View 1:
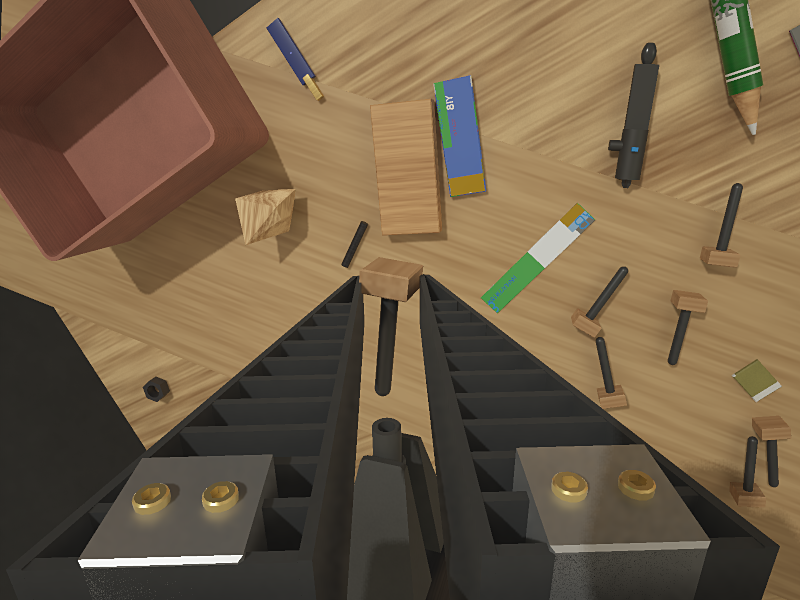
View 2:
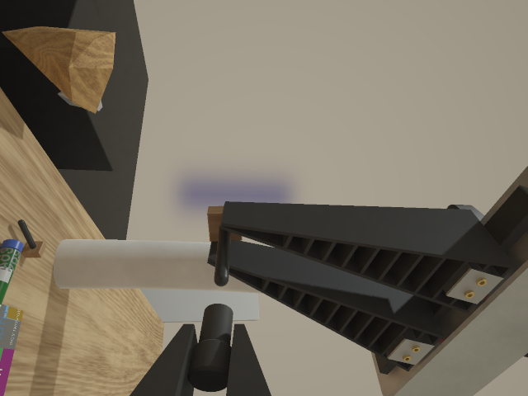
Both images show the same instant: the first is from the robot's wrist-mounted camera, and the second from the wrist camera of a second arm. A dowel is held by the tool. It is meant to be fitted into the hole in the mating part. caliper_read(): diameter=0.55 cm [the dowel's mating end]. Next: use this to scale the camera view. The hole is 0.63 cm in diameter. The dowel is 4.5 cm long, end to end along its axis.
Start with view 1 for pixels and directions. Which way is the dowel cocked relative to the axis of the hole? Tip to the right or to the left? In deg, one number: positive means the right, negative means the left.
-5.6

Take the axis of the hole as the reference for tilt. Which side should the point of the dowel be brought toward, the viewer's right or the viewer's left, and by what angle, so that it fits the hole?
The viewer's right, 5.6°

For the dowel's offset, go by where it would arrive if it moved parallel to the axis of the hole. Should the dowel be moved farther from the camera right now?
No

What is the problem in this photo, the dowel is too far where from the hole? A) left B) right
A

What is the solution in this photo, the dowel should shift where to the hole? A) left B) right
B

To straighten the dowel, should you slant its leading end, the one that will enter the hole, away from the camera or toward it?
away
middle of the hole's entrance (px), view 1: (386, 426)
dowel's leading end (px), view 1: (382, 395)
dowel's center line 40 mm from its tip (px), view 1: (391, 281)
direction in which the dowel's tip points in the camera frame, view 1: [-0.08, 0.93, 0.36]
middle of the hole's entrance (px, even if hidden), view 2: (218, 313)
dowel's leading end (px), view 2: (220, 284)
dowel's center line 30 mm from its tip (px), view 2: (224, 237)
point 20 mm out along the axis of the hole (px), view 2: (224, 271)
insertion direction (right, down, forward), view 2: [0.00, 0.56, -0.83]
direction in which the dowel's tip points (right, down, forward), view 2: [0.06, 0.49, -0.87]
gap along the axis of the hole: 1.2 cm
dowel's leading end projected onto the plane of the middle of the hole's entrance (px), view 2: (217, 310)
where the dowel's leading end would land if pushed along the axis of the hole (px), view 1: (383, 424)

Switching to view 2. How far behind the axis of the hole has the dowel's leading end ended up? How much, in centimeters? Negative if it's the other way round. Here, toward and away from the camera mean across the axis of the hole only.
-0.1

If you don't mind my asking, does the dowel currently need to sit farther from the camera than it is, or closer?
farther
